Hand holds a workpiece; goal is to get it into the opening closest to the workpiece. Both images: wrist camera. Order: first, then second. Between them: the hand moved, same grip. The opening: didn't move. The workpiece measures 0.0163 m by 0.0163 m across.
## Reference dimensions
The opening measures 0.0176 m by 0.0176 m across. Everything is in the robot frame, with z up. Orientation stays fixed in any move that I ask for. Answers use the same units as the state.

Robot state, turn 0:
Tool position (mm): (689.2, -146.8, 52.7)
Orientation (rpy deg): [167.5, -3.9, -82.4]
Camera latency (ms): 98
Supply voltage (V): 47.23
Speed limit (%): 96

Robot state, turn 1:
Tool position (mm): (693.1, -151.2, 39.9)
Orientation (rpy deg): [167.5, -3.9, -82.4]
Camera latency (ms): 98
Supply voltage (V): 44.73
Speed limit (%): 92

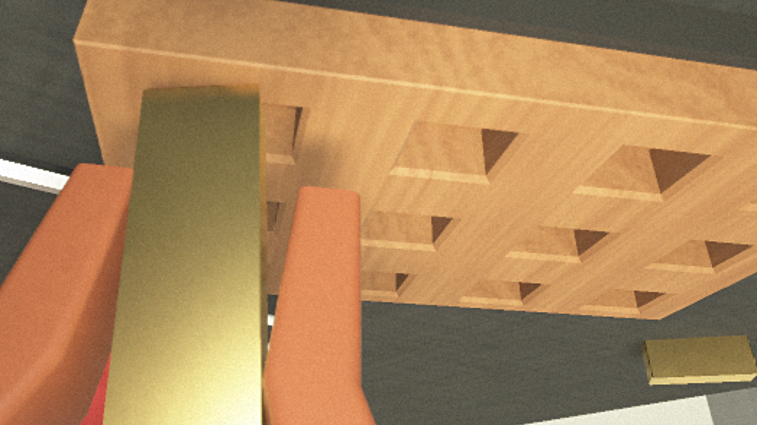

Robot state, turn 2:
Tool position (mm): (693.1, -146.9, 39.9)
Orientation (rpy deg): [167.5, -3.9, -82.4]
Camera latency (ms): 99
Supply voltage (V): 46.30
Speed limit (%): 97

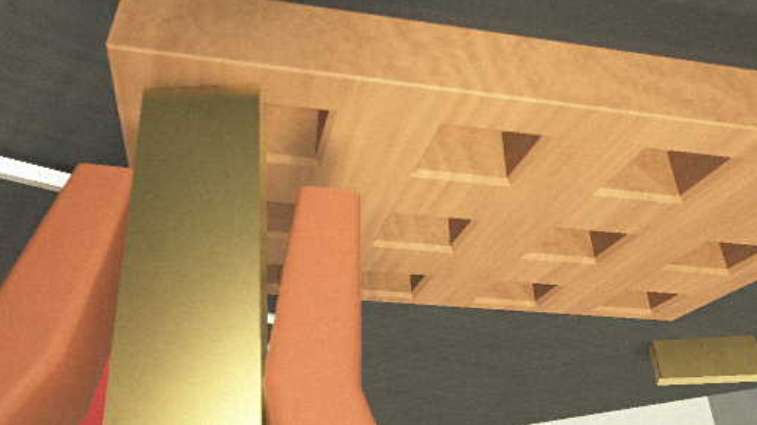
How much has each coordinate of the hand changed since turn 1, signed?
(0.0, 4.3, 0.0)
